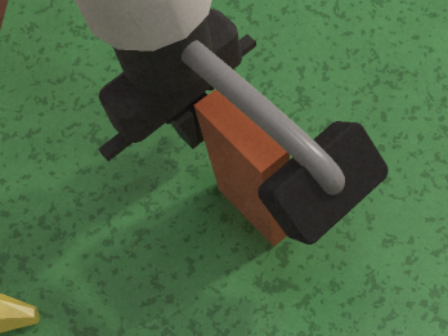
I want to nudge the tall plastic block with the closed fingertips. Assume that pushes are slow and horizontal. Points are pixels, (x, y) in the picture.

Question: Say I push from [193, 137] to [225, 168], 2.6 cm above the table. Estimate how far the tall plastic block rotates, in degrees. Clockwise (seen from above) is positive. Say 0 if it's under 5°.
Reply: 0
